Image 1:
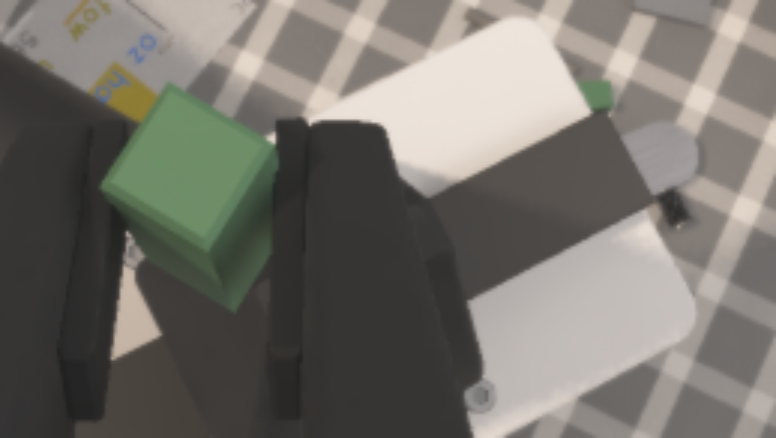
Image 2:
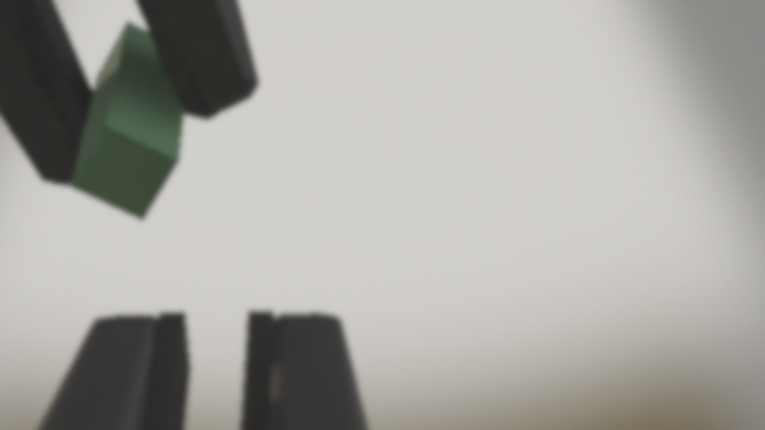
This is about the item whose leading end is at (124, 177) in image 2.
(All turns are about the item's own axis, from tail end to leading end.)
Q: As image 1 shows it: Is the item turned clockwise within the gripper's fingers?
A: Yes
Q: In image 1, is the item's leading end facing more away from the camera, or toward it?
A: Away
